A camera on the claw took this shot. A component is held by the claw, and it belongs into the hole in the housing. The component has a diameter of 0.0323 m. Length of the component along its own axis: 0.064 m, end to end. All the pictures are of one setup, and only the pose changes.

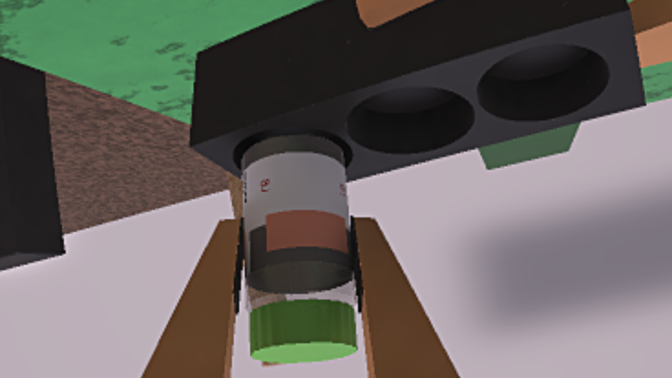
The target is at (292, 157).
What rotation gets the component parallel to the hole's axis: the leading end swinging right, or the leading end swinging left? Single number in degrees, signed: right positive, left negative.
2
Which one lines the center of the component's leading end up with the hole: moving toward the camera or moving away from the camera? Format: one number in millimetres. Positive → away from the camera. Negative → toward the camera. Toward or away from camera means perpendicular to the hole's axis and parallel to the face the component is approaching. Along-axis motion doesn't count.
3.2
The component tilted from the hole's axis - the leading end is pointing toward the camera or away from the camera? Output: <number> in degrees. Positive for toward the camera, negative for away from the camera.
0
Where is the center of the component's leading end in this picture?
(292, 154)
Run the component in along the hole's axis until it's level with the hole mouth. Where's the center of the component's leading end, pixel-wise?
(292, 152)

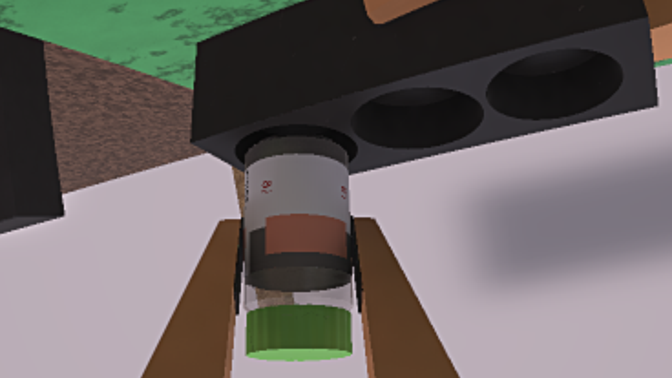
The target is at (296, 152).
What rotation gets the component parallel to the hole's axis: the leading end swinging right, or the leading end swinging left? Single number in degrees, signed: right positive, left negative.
0
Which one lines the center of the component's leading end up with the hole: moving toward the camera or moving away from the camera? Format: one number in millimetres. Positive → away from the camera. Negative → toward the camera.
0.0
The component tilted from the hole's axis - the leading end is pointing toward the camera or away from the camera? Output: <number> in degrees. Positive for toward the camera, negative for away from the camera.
0
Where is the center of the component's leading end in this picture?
(296, 152)
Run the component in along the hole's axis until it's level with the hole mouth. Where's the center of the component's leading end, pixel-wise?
(296, 152)

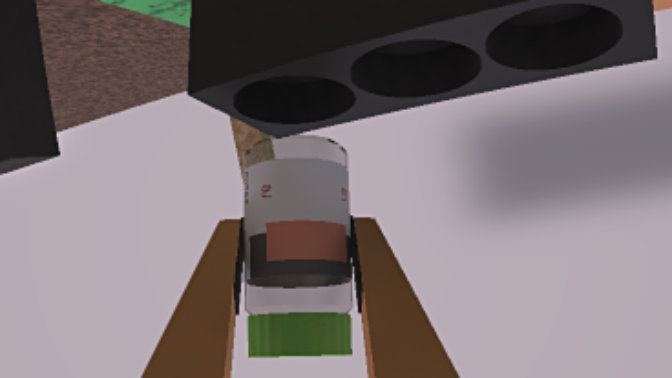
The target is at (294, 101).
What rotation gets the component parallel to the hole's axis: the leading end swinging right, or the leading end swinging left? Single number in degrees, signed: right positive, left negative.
0
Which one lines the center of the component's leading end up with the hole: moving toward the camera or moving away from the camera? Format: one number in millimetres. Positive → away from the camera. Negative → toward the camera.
-2.8
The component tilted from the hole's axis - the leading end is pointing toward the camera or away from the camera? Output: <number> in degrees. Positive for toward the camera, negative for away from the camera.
0
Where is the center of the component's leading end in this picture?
(295, 150)
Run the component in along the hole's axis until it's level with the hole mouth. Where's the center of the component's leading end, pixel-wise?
(294, 105)

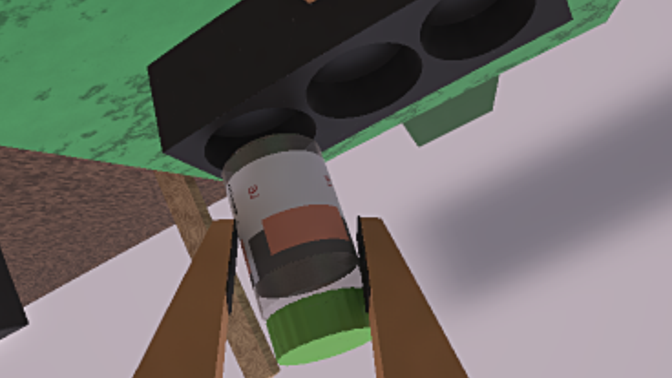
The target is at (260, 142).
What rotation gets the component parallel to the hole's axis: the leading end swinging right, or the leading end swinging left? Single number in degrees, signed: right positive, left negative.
1
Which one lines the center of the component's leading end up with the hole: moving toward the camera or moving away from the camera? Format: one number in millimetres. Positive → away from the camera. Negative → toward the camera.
8.0
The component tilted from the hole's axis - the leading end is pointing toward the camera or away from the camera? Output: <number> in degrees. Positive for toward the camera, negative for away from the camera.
0
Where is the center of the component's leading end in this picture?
(269, 158)
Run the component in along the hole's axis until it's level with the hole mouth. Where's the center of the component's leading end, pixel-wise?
(261, 129)

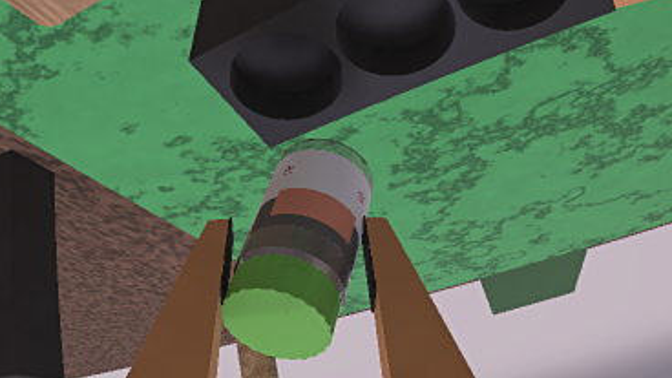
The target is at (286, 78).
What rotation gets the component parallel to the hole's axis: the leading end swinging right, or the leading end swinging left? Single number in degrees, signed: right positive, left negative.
-13
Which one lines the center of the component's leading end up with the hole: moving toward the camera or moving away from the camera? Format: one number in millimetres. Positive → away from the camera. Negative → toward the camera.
-17.8
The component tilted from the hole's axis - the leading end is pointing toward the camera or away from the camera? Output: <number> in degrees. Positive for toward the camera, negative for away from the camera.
-8
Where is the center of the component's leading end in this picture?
(326, 174)
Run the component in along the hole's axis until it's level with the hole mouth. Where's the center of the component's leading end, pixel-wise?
(324, 116)

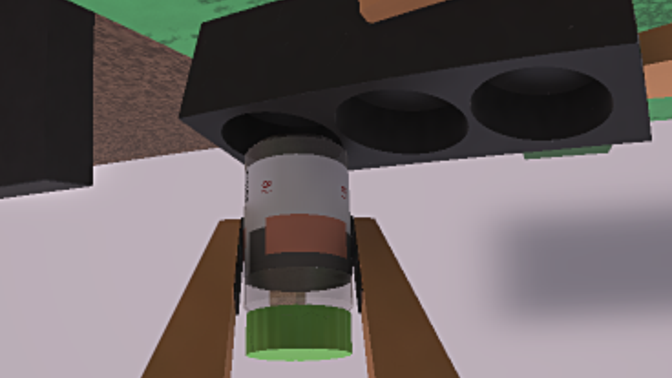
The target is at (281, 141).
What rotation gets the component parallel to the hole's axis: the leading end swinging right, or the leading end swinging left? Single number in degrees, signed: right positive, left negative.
8
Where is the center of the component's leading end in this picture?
(296, 152)
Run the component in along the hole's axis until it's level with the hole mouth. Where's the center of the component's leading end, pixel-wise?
(297, 144)

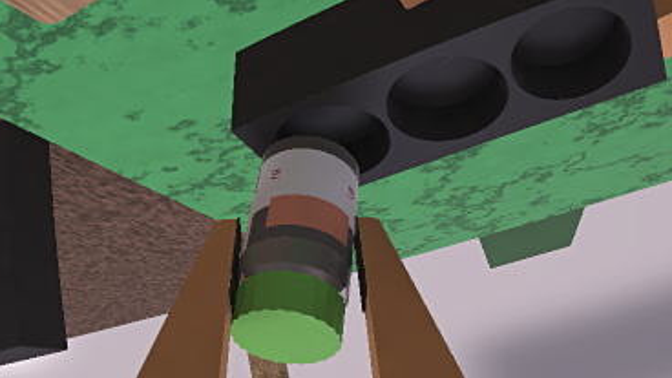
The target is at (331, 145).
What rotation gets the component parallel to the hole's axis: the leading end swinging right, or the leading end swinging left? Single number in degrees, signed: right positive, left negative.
-7
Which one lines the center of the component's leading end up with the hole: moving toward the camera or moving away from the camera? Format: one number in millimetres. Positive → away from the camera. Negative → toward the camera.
-3.0
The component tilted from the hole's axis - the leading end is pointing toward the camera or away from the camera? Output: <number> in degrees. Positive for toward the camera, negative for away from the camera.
-6
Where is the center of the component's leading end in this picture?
(310, 166)
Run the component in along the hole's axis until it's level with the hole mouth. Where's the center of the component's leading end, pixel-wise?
(309, 152)

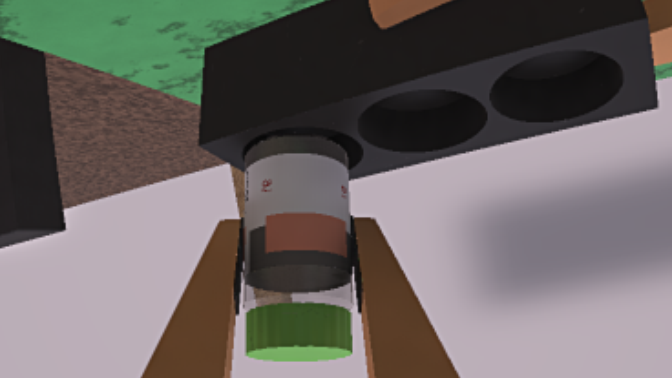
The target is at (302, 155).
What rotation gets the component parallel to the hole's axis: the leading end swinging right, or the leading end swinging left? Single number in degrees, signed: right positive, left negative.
0
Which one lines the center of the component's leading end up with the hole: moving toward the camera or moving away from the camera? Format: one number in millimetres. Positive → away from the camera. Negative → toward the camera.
2.5
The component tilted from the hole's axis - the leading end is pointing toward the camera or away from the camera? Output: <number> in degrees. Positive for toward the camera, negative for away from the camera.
0
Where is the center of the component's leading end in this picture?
(296, 153)
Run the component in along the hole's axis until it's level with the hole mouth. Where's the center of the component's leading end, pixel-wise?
(296, 152)
